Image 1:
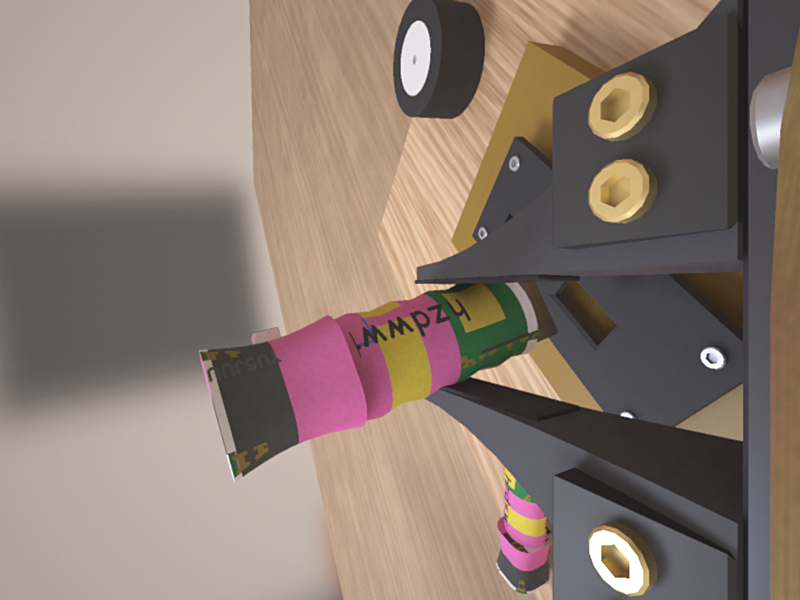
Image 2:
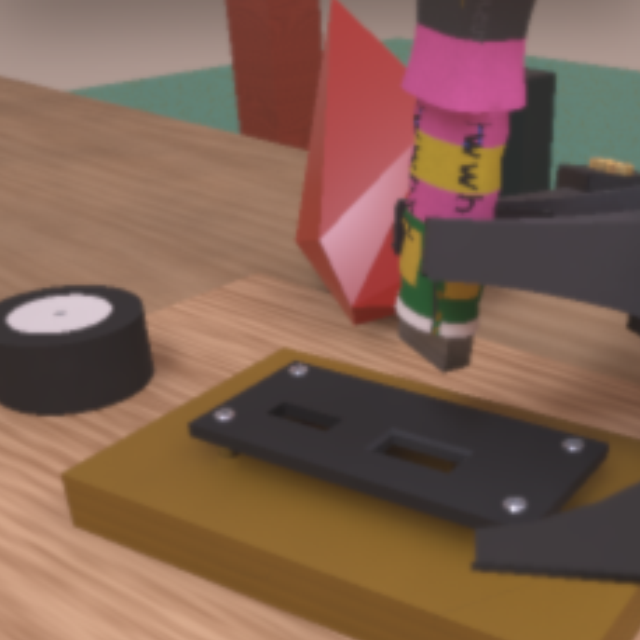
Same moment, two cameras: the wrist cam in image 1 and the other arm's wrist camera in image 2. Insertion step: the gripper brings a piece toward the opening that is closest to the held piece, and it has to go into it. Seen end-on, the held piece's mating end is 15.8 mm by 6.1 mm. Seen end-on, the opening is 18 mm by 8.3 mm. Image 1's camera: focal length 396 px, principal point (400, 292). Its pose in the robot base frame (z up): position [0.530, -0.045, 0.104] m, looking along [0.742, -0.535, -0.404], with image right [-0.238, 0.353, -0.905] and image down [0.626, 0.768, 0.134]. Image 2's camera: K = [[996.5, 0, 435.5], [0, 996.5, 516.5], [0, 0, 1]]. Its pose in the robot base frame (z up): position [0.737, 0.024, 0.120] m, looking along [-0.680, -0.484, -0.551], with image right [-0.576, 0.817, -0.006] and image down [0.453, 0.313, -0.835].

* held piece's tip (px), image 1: (534, 303)
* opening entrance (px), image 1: (580, 309)
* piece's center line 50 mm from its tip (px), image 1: (327, 376)
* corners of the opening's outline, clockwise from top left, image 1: (567, 273), (614, 326), (595, 346), (552, 294)
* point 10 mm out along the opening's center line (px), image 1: (551, 315)
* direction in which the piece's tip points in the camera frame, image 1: [0.85, -0.23, 0.48]
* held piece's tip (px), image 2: (432, 352)
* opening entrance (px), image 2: (419, 450)
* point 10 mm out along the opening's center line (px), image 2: (418, 405)
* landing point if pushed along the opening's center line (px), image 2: (433, 437)
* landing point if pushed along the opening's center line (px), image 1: (593, 292)

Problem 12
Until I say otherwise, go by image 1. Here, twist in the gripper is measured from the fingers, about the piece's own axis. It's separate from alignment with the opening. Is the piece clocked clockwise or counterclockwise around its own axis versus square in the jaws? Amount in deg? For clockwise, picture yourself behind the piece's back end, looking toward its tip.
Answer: counterclockwise, 20.8°

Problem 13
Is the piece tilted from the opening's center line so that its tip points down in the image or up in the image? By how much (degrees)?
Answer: up, 6.4°

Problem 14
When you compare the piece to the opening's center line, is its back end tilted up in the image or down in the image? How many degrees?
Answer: down, 6.4°

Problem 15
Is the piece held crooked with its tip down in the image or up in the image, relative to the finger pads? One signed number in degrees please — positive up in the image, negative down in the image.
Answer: 13.2

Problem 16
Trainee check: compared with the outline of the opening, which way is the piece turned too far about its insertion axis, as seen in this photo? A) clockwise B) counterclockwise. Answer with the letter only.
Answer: A

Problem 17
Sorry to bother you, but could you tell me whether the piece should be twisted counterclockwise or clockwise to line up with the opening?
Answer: Counterclockwise

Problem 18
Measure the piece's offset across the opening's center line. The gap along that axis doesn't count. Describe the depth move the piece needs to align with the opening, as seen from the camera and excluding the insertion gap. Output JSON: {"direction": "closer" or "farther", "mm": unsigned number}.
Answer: {"direction": "farther", "mm": 5}

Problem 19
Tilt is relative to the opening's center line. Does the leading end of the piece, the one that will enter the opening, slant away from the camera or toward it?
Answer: away

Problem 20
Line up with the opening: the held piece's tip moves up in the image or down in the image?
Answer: down

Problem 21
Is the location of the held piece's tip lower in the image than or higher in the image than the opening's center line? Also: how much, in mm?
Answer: higher, 3 mm

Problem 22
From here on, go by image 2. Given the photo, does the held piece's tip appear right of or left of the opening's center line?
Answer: right

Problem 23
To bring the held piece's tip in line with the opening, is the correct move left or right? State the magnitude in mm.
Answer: left, 3 mm

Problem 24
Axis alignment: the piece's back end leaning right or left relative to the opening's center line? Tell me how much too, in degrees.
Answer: right, 6.4°

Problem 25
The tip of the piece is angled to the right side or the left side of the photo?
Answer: It is angled to the left side.
